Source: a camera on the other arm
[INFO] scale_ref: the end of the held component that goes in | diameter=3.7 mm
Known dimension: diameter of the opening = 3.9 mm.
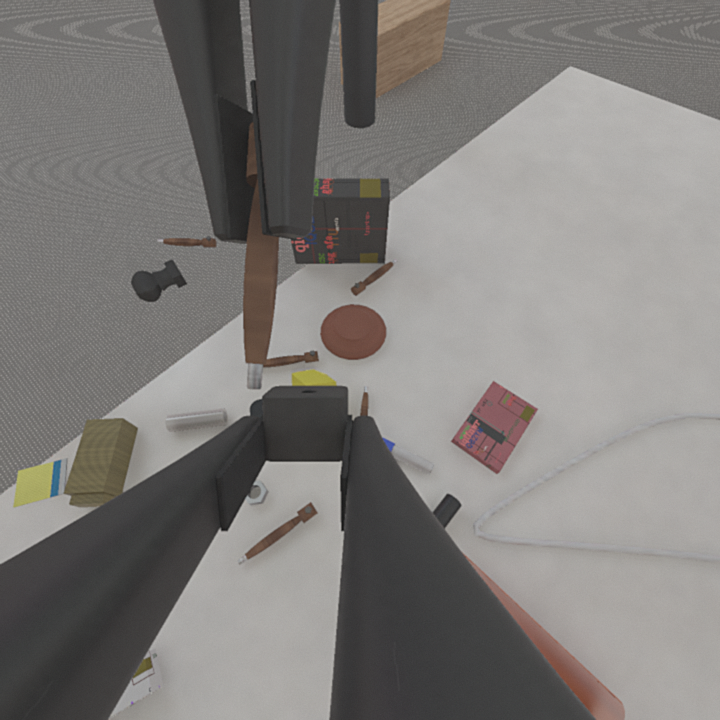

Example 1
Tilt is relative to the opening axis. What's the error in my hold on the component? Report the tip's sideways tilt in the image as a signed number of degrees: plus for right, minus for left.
-6°
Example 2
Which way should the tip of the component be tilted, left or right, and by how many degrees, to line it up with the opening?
Right, 6 degrees
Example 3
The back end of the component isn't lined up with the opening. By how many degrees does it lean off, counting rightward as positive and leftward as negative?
+6°
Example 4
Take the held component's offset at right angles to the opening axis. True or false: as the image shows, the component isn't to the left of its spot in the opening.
False
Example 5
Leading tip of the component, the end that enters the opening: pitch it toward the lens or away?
Away
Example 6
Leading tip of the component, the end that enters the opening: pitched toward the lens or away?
Toward the lens
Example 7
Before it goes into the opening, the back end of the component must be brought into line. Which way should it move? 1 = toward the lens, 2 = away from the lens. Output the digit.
1
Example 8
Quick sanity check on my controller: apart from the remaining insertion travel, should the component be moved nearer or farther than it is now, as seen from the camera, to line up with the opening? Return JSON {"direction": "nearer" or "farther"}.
{"direction": "nearer"}
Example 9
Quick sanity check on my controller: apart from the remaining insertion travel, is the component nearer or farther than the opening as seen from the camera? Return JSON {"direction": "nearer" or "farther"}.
{"direction": "farther"}
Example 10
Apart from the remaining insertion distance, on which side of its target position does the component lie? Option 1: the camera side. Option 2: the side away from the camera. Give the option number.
2
